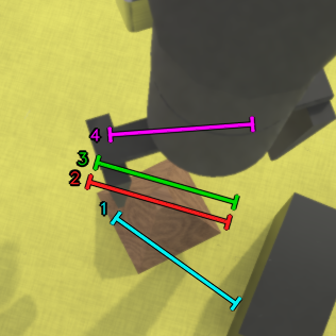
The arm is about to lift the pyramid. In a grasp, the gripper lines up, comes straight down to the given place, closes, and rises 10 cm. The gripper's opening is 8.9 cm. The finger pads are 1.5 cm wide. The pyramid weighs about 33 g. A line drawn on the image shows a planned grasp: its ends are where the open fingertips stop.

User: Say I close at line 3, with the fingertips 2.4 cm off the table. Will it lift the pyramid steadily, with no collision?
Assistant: No
